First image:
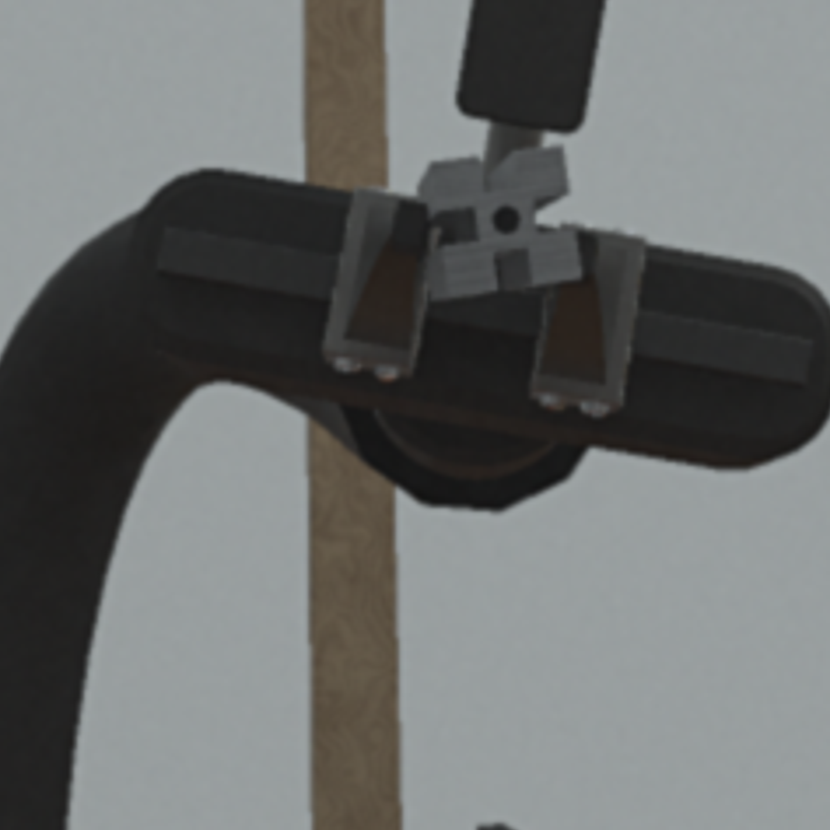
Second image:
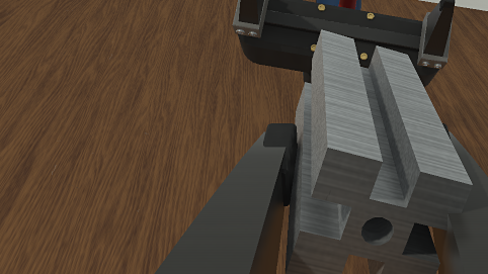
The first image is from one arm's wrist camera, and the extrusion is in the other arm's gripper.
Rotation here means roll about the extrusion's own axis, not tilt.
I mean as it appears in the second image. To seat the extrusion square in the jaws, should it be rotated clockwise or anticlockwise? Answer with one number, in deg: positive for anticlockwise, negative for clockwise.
18

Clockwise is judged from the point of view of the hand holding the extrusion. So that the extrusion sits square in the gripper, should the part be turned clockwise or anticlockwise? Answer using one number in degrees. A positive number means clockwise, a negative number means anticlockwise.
-18

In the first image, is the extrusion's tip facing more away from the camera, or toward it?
Toward
